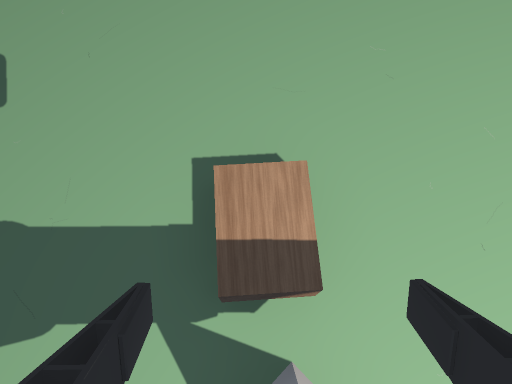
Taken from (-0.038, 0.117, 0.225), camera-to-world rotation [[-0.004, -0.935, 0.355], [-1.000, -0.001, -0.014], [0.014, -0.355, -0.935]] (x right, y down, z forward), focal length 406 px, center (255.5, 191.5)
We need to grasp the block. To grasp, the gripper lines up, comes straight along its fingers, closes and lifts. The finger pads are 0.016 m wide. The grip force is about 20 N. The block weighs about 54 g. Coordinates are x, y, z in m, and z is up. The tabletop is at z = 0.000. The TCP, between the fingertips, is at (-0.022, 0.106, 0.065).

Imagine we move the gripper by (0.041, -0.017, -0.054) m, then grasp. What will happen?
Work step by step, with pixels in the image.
Open fingertips: (213, 233) and (392, 232)
Their height above the table: 0.010 m
Way in: clear.
The fingers overlap it by 0.025 m from their tips.
Width at the pads: 0.049 m
Once gripped, the pads press on it head-on.
Weight: about 54 g
Center of mass: (264, 231)
The pads can hold that.
Answer: It's held firmly, and lifts cleanly.
